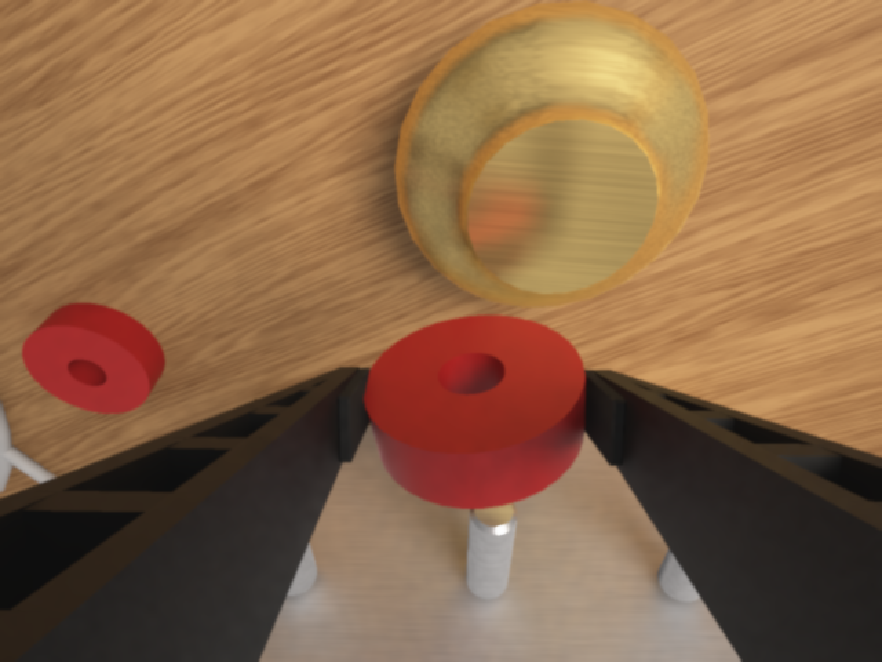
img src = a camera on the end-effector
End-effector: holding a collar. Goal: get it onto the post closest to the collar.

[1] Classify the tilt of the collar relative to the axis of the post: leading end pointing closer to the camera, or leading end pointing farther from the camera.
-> Closer
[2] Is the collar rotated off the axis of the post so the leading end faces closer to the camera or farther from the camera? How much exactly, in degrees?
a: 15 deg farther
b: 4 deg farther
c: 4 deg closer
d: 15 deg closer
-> c
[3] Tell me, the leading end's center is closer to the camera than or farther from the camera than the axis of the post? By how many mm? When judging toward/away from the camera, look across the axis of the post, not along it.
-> Closer, 3 mm
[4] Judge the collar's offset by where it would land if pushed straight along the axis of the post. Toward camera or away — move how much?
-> 3 mm away from the camera.
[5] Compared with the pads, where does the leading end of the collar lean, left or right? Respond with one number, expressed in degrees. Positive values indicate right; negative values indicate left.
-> 8
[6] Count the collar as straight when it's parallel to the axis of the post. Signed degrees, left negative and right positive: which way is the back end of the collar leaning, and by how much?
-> -9°
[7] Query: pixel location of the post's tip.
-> (493, 509)
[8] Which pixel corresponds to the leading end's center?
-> (478, 425)
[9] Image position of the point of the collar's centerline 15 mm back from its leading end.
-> (471, 372)
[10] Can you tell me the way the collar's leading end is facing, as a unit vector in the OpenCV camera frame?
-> [0.14, 0.83, 0.53]
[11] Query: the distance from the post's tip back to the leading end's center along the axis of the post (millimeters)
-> 36 mm
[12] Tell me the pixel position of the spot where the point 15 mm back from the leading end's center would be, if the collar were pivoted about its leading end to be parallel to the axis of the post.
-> (481, 376)
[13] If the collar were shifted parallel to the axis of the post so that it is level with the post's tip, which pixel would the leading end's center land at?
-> (473, 516)
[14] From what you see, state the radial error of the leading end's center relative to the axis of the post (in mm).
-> 6 mm
